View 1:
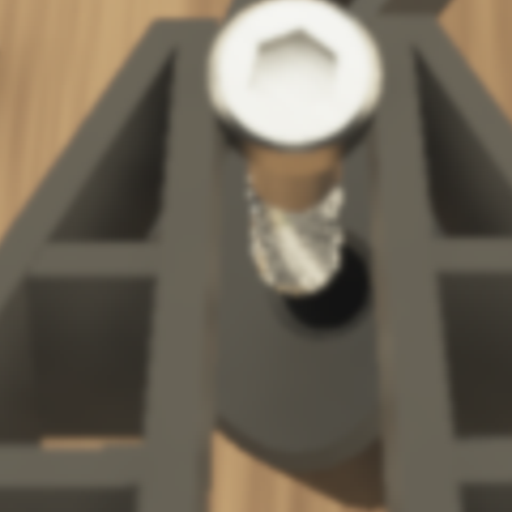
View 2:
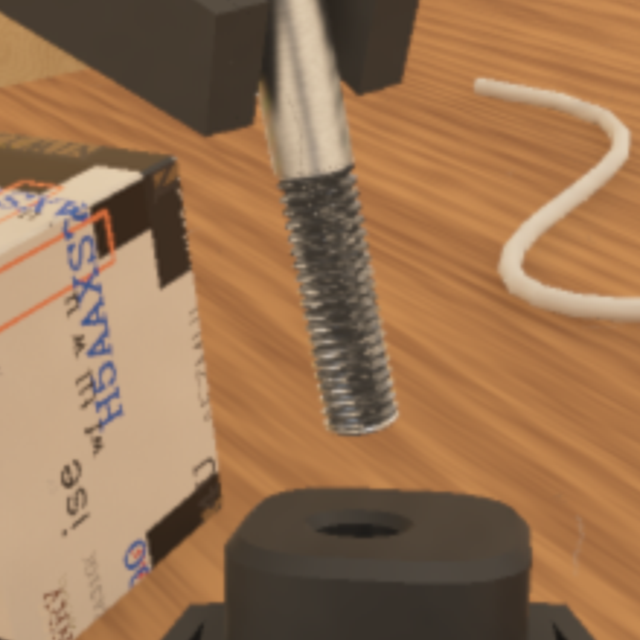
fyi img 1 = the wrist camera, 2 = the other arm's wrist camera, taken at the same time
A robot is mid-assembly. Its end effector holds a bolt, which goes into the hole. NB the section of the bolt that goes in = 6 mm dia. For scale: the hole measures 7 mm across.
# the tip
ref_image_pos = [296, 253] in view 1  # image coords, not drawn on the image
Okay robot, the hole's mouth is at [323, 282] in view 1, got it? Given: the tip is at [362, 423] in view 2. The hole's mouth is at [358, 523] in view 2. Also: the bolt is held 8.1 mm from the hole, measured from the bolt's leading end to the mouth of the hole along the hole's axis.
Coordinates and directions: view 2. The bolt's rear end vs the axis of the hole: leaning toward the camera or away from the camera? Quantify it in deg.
Toward, 9°
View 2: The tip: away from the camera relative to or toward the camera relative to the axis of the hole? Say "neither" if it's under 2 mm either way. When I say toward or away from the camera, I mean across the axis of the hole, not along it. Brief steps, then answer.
View 2: tip at [362, 423], hole at [358, 523]
View 1: tip at [296, 253], hole at [323, 282]
Let g be the gap along the axis, d the offset away from view 2's camera, and s the offset to the right in view 2
s ≈ 0.1 mm
In view 2 it looks 7.8 mm out along the axis: 0.97 g + 0.25 d = 7.8
In view 1 it looks -0.3 mm across the axis (down is positive): 0.98 d + 0.18 s = -0.3
Solving: g = 8.1 mm, d = -0.3 mm
Answer: neither
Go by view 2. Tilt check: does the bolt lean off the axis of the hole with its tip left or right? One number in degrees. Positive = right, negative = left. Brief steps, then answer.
Tip at [362, 423]
20 mm back along its center line: [313, 161]
If it were straight, that would be at [368, 153]
The difference has a component of 54.9 px left
At about 13.84 px/mm, that's 54.9 / 13.84 = 4.0 mm
Its rear end leans asin(4.0 / 20) = 12° that way, so its tip points right
Answer: 12
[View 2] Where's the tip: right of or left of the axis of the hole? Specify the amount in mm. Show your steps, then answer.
Tip at [362, 423], hole at [358, 523]
Gap along the axis ≈ 8.1 mm
Pushed straight in, it lands at [360, 524]
Its miss has a component of 1.4 px right
Scale that way ≈ 12.61 px/mm
Offset = 1.4 / 12.61 = 0.1 mm
Answer: Right, 0.1 mm
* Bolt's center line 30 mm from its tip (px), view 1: [294, 114]
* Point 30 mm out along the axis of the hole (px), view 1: [204, 174]
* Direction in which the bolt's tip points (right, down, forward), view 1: [0.00, 0.40, 0.92]
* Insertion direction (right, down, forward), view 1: [0.26, 0.36, 0.90]
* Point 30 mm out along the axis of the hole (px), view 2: [368, 125]
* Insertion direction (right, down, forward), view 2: [-0.03, 0.96, 0.29]
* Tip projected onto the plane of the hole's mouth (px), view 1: [324, 278]
